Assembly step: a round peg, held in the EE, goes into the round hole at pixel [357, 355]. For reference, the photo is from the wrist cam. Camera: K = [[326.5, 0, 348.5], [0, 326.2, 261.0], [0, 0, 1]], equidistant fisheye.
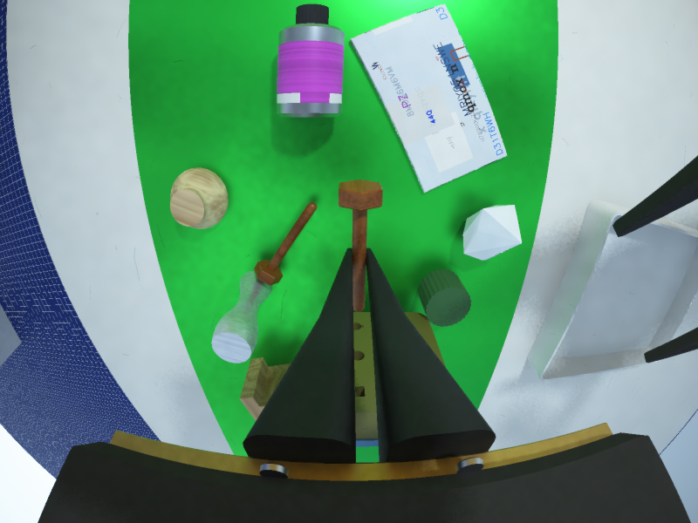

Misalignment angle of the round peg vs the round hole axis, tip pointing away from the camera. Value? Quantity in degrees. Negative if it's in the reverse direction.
3
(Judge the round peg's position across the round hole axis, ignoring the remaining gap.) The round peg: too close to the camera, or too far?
Too close
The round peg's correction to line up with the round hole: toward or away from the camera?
Away
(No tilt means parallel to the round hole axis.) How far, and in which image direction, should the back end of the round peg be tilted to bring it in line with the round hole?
2° to the right
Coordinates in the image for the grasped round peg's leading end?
(358, 310)
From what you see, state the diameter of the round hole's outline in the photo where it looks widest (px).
14 px
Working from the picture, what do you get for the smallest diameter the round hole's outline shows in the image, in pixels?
9 px
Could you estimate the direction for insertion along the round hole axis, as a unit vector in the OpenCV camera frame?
[-0.03, 0.89, 0.46]
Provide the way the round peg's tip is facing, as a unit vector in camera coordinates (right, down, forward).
[0.00, 0.87, 0.49]
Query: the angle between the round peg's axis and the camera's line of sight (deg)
52°
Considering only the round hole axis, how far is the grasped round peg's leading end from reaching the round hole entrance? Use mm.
38.7 mm
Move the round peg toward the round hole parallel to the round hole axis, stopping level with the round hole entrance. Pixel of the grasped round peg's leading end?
(354, 369)
